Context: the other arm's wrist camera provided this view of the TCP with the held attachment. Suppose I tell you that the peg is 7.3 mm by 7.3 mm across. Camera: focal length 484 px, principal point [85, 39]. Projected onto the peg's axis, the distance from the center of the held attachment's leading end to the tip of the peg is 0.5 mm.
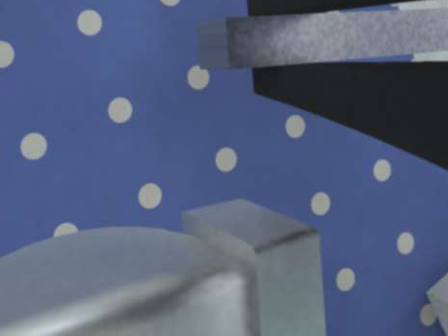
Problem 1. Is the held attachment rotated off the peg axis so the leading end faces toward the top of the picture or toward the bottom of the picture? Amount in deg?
Up, 1 degree

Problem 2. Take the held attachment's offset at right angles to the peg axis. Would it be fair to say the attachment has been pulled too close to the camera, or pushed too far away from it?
pulled

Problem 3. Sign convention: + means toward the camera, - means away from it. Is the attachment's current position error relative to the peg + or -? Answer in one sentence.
The error is +.

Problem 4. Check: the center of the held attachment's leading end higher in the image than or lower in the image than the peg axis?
Lower

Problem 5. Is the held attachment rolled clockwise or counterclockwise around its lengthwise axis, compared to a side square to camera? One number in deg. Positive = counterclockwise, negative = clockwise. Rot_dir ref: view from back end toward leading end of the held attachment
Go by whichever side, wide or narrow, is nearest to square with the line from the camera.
-32

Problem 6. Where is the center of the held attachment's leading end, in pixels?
[279, 264]

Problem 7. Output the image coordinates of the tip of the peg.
[212, 44]

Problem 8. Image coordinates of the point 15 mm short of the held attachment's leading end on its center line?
[175, 297]

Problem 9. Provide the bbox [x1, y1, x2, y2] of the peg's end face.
[196, 17, 229, 69]

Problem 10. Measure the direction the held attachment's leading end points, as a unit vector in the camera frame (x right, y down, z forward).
[0.92, -0.06, 0.39]

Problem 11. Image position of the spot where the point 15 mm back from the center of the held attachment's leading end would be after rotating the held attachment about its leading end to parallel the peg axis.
[172, 293]

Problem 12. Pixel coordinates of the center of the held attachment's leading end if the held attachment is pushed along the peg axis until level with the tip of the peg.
[282, 263]
